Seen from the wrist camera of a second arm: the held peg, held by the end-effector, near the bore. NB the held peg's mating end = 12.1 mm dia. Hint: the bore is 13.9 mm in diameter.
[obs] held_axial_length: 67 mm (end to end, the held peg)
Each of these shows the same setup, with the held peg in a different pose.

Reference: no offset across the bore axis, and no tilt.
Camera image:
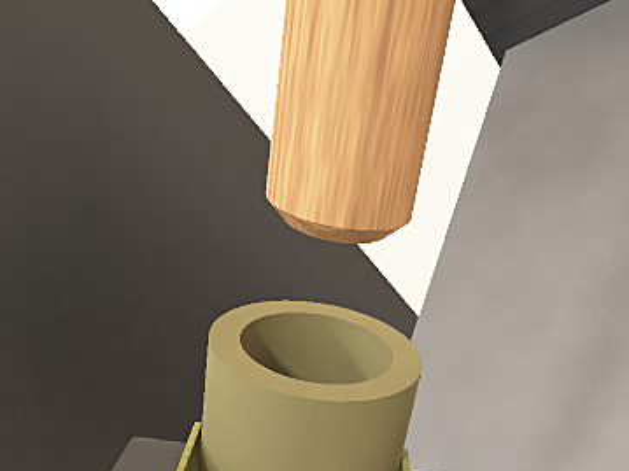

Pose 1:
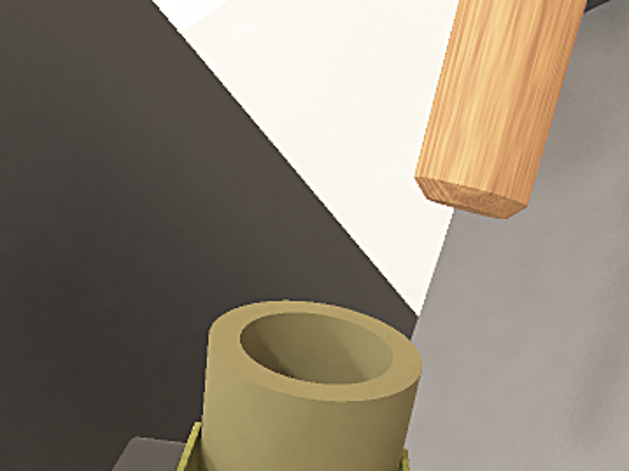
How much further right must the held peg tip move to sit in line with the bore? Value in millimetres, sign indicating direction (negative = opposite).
-11
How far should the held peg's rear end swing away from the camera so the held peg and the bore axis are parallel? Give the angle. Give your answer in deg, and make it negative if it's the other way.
-18
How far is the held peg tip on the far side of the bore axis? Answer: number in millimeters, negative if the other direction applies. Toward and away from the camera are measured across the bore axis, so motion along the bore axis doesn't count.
18
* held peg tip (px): [465, 209]
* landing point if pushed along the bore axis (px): [444, 299]

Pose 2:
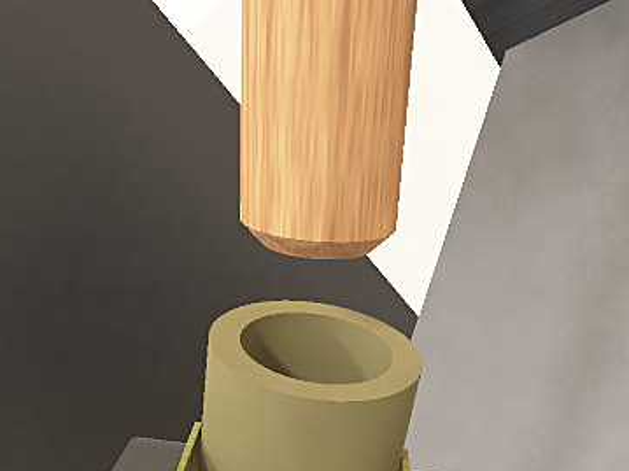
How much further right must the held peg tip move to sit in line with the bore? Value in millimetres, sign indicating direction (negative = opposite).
1
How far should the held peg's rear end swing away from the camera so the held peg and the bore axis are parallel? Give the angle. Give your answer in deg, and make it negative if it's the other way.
-5
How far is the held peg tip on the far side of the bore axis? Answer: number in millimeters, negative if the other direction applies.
-5
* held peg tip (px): [318, 244]
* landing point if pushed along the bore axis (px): [300, 366]

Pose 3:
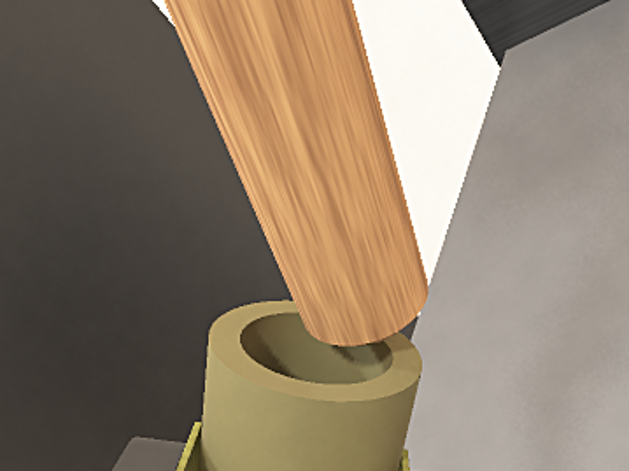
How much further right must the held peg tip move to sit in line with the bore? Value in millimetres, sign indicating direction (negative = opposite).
-4
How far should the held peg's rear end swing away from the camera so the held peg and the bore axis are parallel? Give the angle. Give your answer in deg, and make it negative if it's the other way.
19
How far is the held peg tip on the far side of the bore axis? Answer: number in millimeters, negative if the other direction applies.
4
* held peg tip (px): [369, 313]
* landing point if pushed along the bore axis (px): [365, 335]

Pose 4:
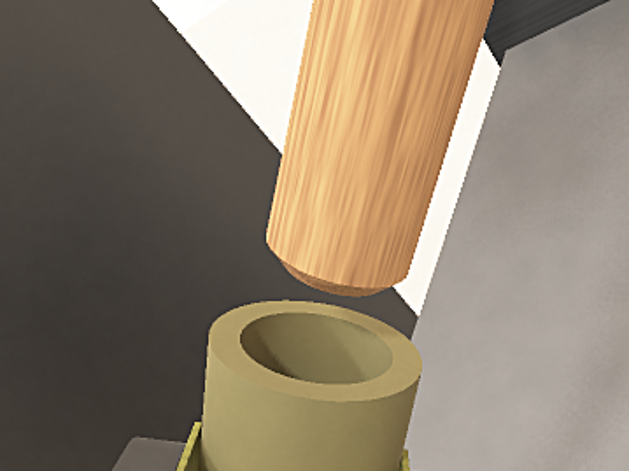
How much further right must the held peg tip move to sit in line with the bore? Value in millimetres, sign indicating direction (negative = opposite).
0
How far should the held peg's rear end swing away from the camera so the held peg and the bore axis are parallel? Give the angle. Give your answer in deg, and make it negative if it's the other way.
3
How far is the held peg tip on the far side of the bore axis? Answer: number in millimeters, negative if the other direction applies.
-2
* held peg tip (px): [333, 270]
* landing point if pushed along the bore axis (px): [320, 354]

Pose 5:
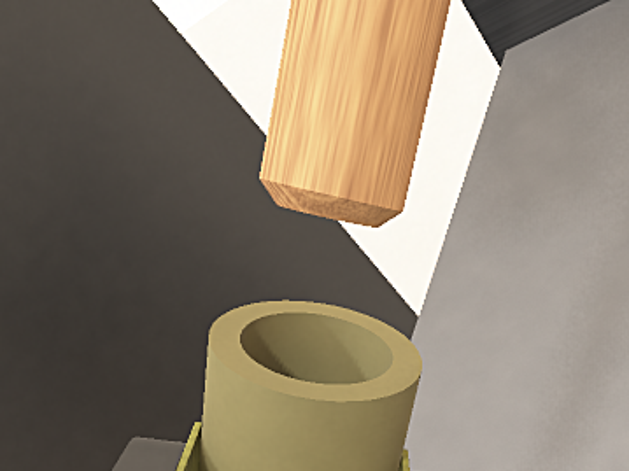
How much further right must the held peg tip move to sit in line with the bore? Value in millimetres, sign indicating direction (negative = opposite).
1
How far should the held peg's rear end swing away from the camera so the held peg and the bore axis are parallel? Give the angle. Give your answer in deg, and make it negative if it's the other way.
-15
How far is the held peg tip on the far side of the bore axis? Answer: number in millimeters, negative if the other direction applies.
0
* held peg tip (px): [327, 216]
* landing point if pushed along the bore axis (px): [309, 343]

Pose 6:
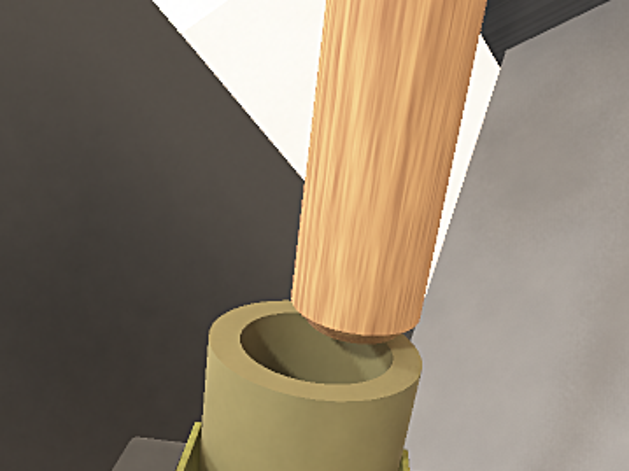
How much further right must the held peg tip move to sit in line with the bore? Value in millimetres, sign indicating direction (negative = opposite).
-3
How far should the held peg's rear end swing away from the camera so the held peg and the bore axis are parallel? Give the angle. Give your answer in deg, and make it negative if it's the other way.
0
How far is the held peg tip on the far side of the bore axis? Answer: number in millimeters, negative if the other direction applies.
3
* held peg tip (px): [353, 322]
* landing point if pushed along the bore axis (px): [351, 335]

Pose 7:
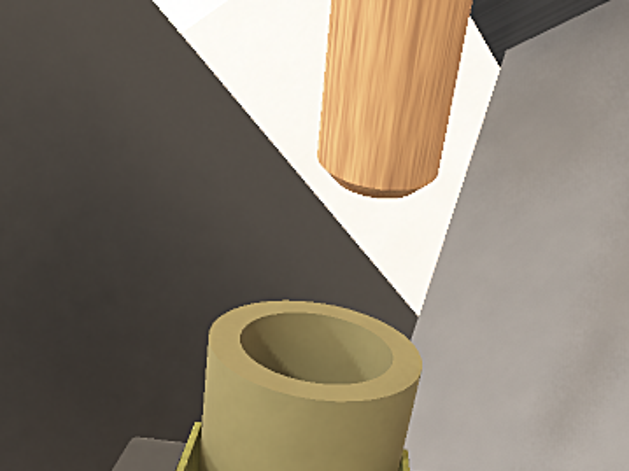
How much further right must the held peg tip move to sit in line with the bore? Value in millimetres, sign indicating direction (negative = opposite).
-3
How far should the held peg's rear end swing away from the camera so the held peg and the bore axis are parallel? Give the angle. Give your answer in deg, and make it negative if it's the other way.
10
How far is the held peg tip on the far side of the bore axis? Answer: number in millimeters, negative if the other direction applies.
16
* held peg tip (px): [375, 179]
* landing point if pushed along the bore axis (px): [356, 287]
